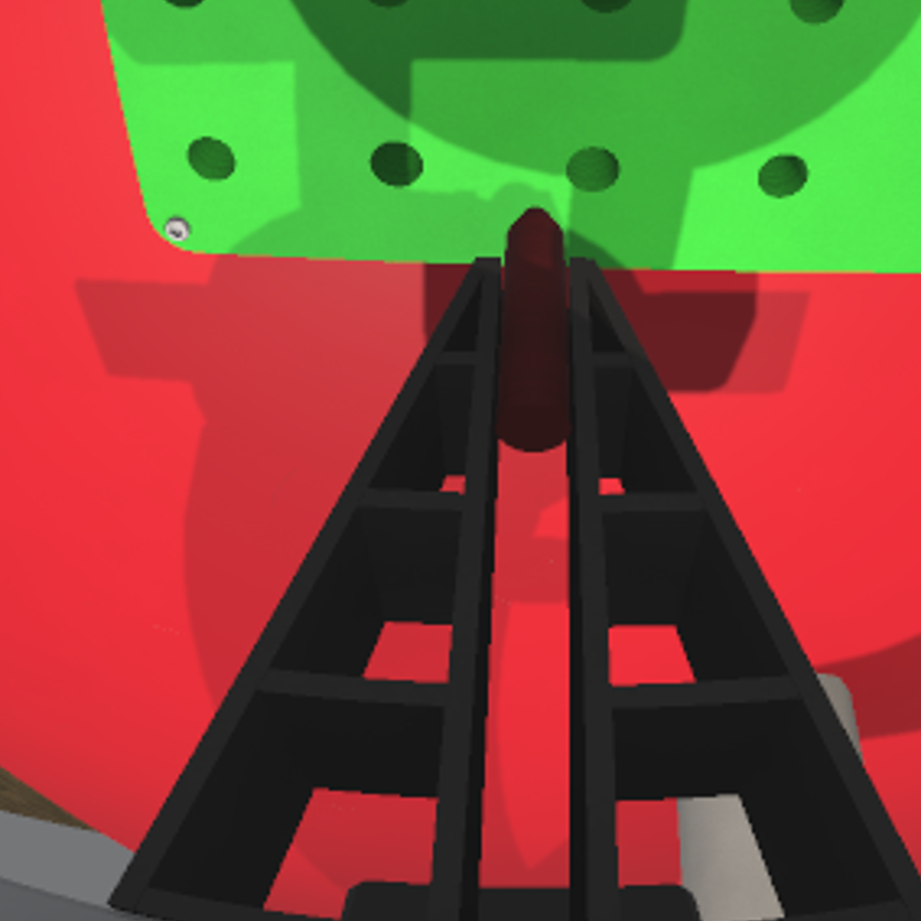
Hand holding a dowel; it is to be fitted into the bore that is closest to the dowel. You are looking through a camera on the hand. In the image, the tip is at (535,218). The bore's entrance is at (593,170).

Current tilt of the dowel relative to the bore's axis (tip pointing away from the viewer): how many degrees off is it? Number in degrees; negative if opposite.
0
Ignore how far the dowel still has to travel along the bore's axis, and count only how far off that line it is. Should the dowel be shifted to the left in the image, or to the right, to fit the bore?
It should be shifted to the right.
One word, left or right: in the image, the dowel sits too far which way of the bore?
left
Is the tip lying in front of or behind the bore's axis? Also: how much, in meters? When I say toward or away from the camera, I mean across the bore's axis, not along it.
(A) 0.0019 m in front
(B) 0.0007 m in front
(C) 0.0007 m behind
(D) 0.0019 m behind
A
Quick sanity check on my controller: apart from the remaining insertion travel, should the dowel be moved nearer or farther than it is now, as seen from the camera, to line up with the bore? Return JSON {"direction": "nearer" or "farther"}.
{"direction": "farther"}
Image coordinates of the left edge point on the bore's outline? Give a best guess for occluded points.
(566,171)
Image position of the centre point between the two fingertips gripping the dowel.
(534,310)
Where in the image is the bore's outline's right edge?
(619,168)
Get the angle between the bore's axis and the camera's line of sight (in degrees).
33
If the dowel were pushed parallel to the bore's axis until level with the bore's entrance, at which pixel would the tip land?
(535,161)
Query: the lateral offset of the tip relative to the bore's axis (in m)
0.0086
